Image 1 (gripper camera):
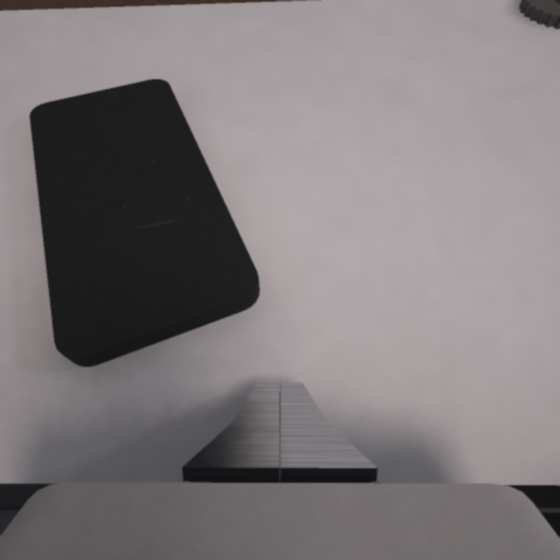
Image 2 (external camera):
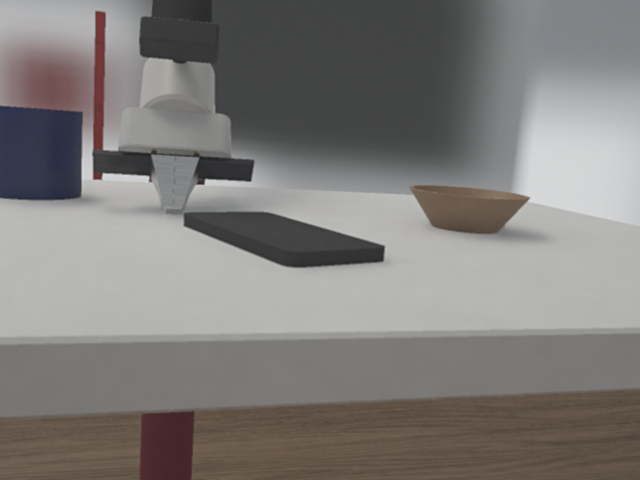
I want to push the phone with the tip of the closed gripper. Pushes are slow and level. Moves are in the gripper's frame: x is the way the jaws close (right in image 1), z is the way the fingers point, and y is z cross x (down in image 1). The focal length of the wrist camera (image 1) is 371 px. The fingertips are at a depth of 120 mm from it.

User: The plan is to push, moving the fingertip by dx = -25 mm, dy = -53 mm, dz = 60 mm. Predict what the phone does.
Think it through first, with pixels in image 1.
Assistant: The push goes from (280, 392) to (224, 208).
In image 1, it goes mostly up.
The center of mass is at (129, 189).
The push's line passes right of the center of mass.
Pushing up, right of the center of mass, turns it counterclockwise.
Answer: It slides, and turns counterclockwise by about 15° (seen from above).
